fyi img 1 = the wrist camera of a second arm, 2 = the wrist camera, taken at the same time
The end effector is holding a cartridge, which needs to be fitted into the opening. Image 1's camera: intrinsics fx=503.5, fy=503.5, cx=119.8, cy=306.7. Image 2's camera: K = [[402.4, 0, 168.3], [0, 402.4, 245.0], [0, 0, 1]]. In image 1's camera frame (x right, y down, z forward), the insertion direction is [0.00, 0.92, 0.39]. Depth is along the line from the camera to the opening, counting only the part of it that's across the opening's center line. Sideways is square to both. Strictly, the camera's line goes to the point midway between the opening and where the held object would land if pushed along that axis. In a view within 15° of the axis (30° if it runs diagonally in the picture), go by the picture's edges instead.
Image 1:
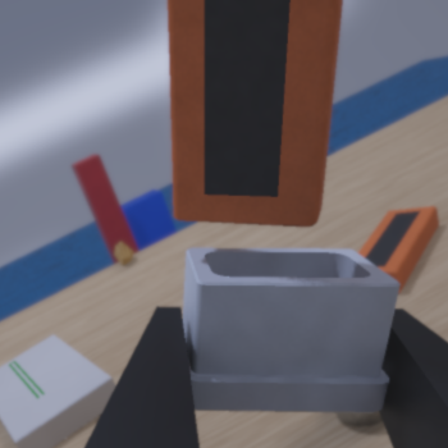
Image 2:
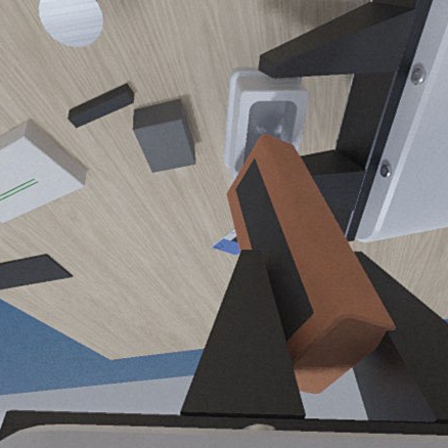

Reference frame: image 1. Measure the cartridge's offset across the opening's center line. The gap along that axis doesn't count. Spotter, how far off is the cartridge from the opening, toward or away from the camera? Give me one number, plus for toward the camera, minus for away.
-1.6 mm
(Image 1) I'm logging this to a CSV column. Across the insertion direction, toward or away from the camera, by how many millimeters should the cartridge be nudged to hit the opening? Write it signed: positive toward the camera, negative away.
1.6
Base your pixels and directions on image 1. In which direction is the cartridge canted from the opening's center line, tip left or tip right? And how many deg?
Right, 3°
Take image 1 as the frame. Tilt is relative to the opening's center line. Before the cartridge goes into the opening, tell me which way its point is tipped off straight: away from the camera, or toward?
Away
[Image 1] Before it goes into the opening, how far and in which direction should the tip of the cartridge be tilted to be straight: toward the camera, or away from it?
4° toward the camera
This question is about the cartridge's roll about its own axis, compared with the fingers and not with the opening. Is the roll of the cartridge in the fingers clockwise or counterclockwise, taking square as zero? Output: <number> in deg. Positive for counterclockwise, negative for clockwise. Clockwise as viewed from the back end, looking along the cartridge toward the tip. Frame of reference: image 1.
-23
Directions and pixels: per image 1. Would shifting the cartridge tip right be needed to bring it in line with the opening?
Yes
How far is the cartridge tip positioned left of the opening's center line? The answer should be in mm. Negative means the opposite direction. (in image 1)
7.2
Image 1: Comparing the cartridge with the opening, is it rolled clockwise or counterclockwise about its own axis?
Clockwise
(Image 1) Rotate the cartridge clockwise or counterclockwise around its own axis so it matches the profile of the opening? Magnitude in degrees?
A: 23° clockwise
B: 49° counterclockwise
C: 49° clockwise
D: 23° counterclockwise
D
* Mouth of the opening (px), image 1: (282, 263)
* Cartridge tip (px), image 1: (246, 214)
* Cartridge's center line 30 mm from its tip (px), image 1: (253, 25)
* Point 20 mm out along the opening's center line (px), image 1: (297, 147)
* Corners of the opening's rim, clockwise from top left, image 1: (202, 251), (342, 252), (377, 278), (213, 276)
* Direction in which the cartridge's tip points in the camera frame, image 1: [0.07, 0.90, 0.44]
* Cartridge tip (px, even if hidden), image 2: (259, 171)
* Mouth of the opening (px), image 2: (268, 142)
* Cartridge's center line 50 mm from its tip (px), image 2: (301, 284)
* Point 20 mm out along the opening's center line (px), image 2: (279, 169)
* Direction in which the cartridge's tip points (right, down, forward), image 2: [-0.03, -0.65, 0.76]
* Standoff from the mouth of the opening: 8.2 mm
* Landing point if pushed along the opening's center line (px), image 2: (255, 161)
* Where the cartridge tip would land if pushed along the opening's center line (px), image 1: (242, 257)
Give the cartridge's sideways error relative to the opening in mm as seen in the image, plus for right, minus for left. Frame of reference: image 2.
-5.9 mm
